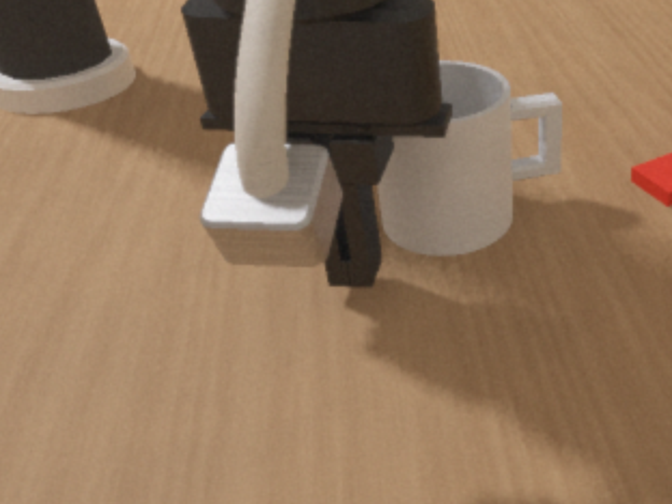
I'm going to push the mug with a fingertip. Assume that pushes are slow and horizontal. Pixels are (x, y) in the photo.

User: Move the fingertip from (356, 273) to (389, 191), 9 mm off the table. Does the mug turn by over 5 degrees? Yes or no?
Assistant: Yes
